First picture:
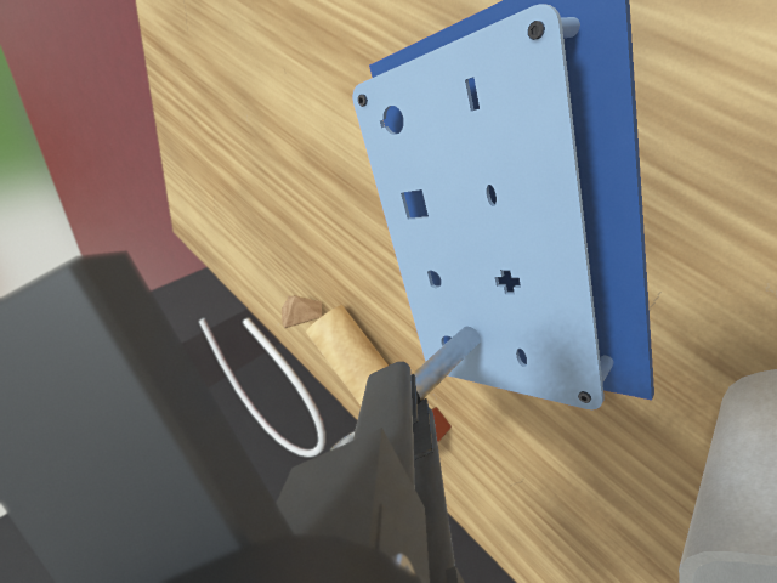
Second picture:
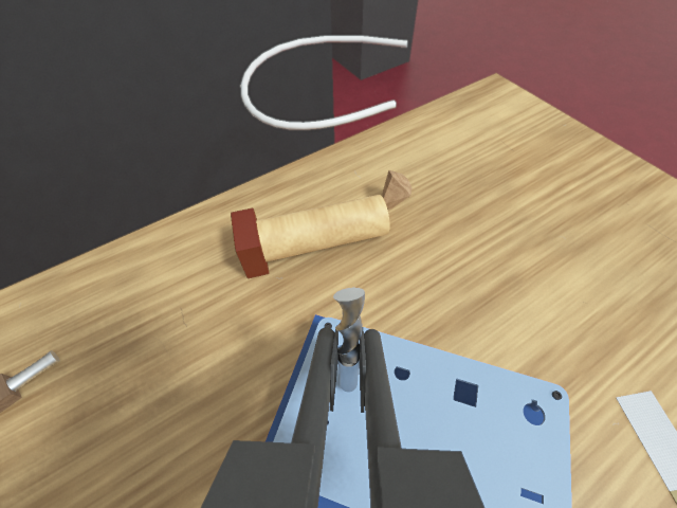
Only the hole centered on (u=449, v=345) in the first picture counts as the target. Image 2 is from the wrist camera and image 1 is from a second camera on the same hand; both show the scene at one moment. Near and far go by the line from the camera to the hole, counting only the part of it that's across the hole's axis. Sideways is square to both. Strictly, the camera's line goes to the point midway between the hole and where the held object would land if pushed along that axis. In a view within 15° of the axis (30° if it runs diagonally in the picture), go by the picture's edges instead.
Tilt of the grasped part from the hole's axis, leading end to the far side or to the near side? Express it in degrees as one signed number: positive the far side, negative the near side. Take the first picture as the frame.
1

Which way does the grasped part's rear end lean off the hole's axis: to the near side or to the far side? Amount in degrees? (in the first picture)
1° to the near side
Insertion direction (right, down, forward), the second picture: [0.02, 0.57, 0.82]

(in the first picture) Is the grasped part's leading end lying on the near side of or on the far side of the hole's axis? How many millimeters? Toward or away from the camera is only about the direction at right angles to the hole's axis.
14.7 mm to the near side

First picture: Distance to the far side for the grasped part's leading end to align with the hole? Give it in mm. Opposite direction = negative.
14.7
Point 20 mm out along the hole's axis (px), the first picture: (421, 370)
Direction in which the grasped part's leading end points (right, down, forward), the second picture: [0.02, 0.56, 0.83]
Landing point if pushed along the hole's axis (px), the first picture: (472, 334)
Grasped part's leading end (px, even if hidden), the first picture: (471, 334)
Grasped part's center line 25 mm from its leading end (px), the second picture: (348, 367)
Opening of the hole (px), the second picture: (342, 353)
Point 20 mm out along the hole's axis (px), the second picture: (342, 338)
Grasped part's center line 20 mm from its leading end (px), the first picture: (443, 361)
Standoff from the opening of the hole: 0.7 mm
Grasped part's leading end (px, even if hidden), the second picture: (348, 383)
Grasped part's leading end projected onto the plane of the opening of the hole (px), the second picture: (348, 383)
